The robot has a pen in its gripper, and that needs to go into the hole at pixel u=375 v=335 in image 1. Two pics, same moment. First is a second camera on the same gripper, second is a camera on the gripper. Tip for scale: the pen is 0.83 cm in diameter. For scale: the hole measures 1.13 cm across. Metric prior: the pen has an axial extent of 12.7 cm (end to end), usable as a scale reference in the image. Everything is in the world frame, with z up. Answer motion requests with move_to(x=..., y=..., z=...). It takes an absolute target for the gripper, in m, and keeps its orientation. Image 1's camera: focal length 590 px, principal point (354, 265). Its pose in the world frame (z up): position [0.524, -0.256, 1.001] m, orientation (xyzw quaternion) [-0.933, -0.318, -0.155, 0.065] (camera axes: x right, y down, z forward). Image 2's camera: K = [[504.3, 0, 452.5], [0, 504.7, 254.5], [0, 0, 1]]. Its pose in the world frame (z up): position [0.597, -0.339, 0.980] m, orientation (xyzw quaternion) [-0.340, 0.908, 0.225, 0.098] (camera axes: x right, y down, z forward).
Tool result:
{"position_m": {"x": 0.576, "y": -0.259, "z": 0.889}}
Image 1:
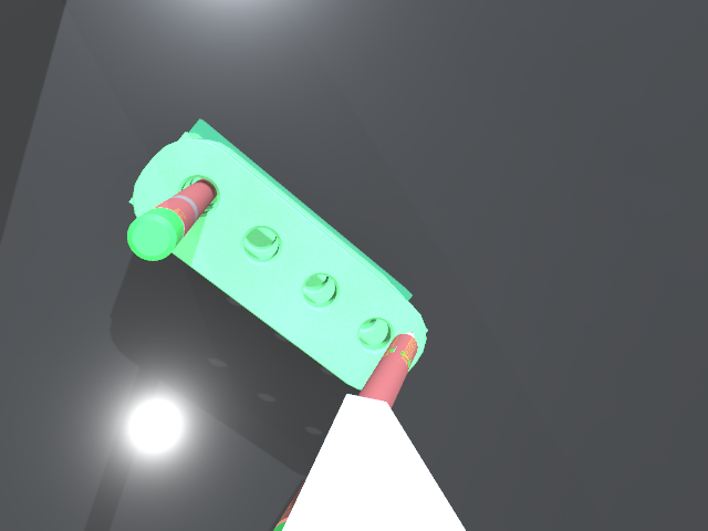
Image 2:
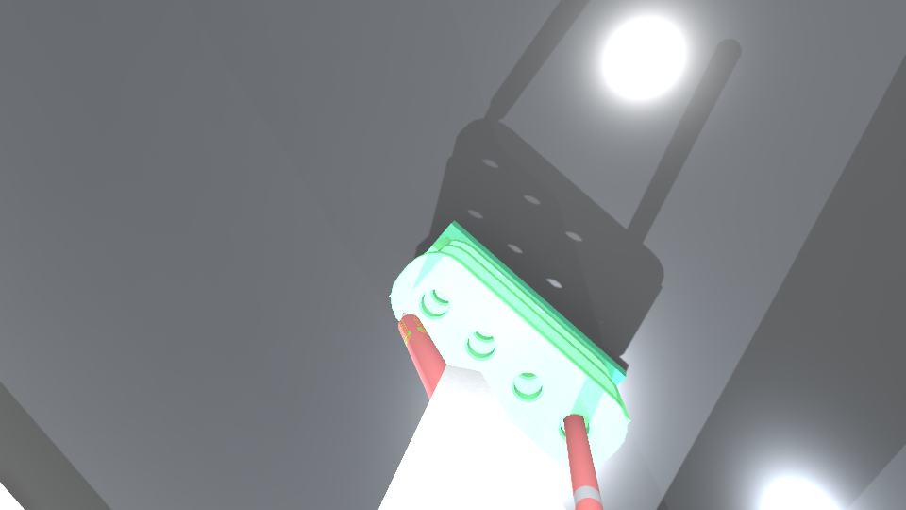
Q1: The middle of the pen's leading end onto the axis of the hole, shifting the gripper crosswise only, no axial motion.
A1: move_to(x=0.569, y=-0.268, z=0.886)
